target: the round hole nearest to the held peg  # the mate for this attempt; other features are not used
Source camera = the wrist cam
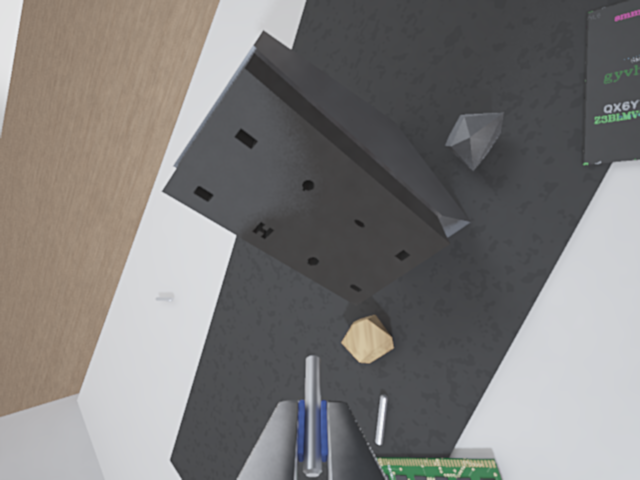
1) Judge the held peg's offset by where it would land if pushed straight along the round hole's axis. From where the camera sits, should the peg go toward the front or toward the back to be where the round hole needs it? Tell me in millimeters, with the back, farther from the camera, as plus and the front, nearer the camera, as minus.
-2 mm
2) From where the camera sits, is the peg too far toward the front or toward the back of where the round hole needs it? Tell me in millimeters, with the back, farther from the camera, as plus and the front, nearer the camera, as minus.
+2 mm
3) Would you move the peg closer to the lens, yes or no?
Yes
